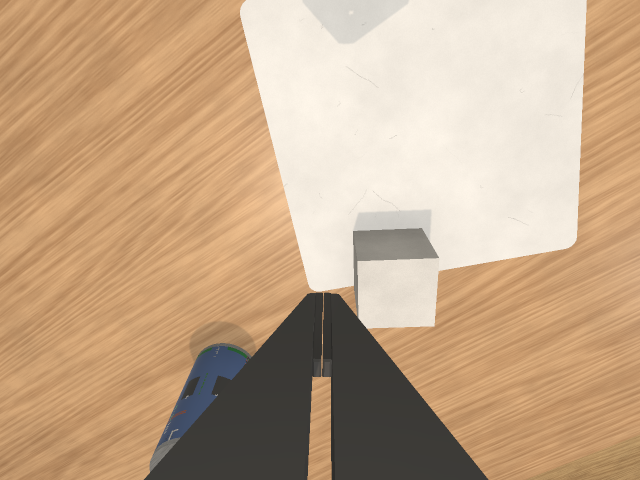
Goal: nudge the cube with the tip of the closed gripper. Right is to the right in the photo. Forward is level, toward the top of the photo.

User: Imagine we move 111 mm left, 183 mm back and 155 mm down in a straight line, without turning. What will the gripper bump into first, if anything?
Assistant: Nothing
